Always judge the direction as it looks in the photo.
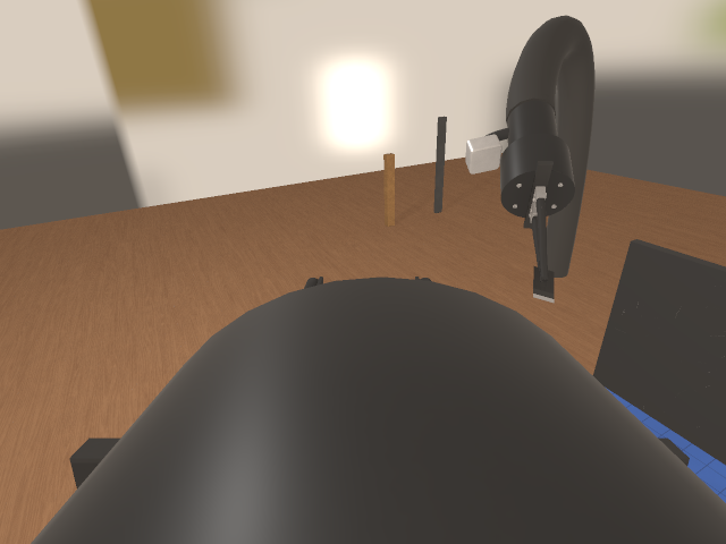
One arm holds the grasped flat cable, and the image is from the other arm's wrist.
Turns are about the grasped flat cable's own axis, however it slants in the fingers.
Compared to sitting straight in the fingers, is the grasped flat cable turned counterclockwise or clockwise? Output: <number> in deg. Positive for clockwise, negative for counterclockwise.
19
